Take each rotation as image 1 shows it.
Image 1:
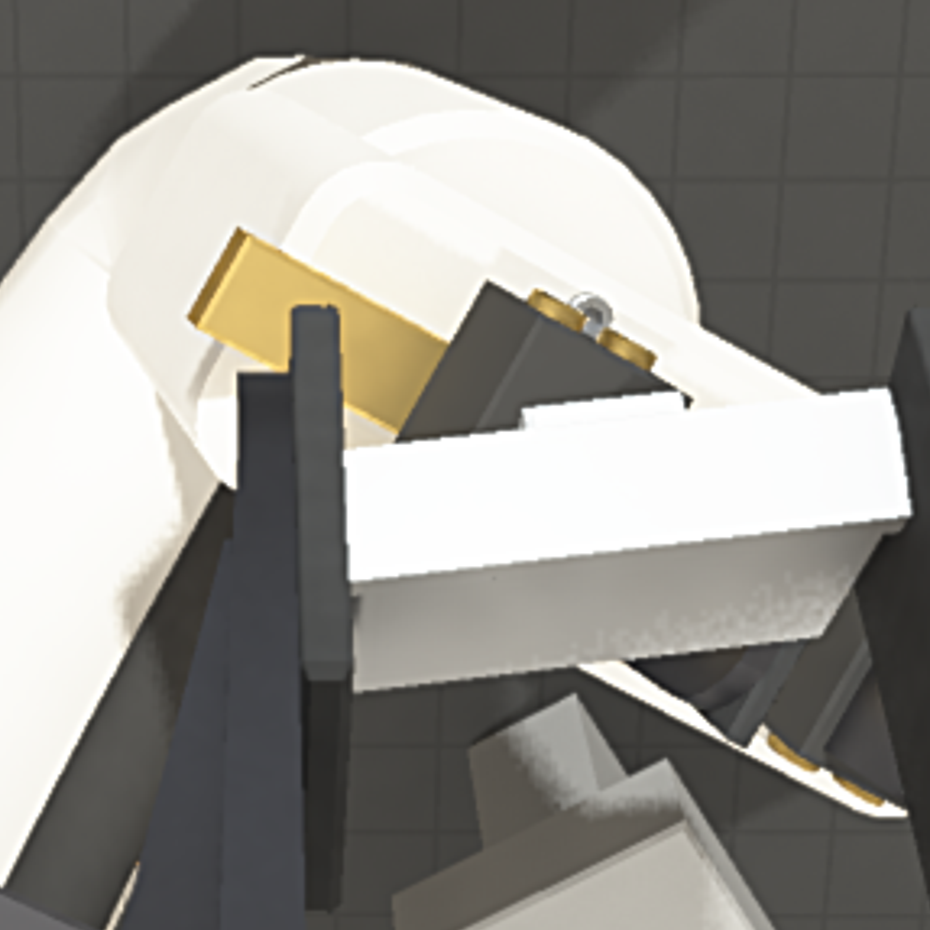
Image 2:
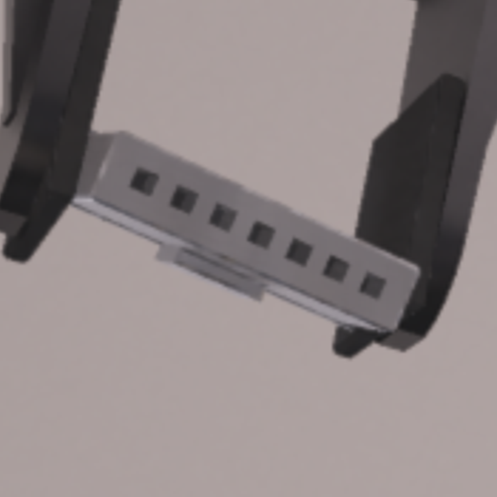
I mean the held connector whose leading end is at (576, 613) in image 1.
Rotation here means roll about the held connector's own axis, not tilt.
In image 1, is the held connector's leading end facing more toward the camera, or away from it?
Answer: away
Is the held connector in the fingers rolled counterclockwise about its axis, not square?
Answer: yes
